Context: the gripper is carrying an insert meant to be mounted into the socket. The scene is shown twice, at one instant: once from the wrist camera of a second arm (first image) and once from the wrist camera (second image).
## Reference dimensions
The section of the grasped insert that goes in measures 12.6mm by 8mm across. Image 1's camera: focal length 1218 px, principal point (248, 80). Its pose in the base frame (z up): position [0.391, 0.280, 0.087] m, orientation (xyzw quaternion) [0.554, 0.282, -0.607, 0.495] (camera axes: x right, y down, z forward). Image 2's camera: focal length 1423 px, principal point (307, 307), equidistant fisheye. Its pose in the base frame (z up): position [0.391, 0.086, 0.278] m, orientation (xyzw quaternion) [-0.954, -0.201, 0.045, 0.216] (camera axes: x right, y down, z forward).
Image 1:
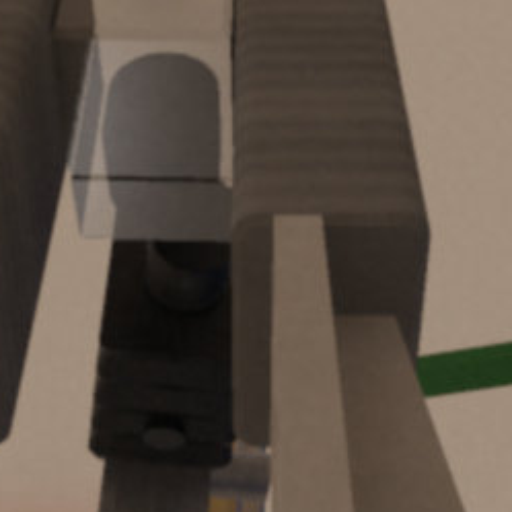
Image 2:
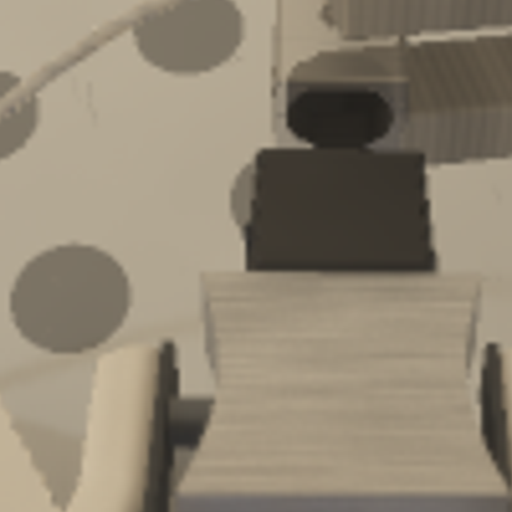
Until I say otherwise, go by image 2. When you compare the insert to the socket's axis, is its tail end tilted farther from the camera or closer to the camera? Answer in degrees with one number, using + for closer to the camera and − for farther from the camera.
9
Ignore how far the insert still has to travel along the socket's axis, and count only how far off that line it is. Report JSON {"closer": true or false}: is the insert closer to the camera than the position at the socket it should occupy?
{"closer": false}
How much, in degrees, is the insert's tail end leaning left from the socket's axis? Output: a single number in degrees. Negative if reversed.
0
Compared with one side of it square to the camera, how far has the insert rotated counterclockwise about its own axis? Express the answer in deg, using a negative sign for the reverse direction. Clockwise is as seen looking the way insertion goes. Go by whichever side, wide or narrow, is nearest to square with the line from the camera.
-1
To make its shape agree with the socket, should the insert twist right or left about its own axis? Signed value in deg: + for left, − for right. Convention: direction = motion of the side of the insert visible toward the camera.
0
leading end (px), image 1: (194, 219)
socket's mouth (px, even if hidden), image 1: (166, 163)
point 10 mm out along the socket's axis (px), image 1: (171, 232)
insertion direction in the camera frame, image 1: [-0.01, -0.71, -0.71]
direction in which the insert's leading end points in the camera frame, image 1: [0.14, -0.70, -0.70]
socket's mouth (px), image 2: (339, 117)
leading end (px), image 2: (339, 170)
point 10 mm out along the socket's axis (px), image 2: (339, 167)
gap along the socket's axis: 8.0 mm
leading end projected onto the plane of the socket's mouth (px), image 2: (339, 130)
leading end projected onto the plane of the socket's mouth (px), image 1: (190, 164)
